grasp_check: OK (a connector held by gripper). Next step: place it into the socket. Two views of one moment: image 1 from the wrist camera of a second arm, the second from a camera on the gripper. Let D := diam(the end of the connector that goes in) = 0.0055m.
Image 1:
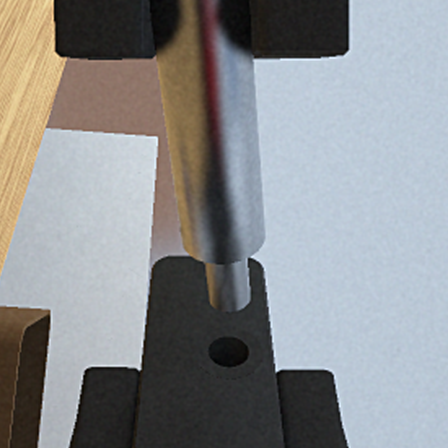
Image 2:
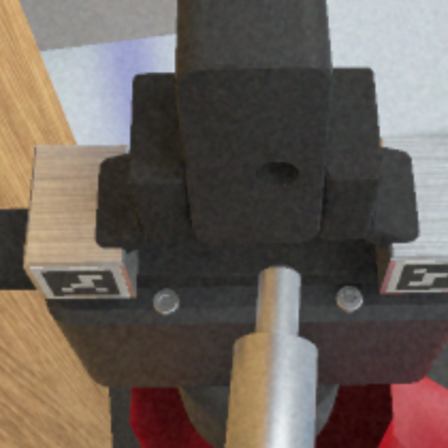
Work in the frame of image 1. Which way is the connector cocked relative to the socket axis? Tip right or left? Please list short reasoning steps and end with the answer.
Tip at (230, 301)
30 mm back along its center line: (209, 103)
If it were straight, that would be at (233, 99)
The difference has a component of 23.5 px left
At about 8.78 px/mm, that's 23.5 / 8.78 = 2.7 mm
Its rear end leans asin(2.7 / 30) = 5° that way, so its tip points right
=> right

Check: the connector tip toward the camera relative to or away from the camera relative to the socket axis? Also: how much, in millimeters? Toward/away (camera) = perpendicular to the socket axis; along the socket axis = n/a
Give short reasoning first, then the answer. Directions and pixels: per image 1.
Image 1: tip at (230, 301), socket at (228, 351)
Image 2: tip at (280, 271), socket at (277, 173)
Let g be the gap along the axis, d the offset away from image 1's camera, and s the offset to the right in image 1
s ≈ 0.1 mm
In image 1 it looks 6.3 mm out along the axis: 0.7 g + 0.71 d = 6.3
In image 2 it looks 13.0 mm out along the axis: 0.83 g - 0.56 d + 0.04 s = 13.0
Solving: g = 13.0 mm, d = -3.9 mm
=> 3.9 mm toward

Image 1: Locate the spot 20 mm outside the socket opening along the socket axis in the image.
(230, 241)

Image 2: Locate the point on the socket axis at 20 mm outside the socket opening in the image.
(283, 305)

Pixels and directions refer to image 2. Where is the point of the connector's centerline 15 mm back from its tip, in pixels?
(273, 379)

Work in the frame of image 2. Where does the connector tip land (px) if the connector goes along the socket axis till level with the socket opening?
(276, 189)

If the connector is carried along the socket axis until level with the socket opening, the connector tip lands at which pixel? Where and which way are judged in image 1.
(229, 372)
